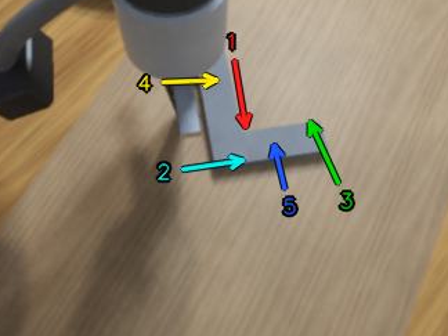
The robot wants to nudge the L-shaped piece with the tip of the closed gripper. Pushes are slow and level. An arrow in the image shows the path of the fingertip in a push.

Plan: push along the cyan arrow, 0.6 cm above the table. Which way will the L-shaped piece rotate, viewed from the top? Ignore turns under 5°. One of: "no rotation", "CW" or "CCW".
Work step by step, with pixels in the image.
The push goes from (183, 169) to (242, 160).
In the image, it goes mostly right.
The center of mass is at (243, 121).
The push's line passes below the center of mass.
Pushing right, below the center of mass, turns it counterclockwise.
Answer: CCW
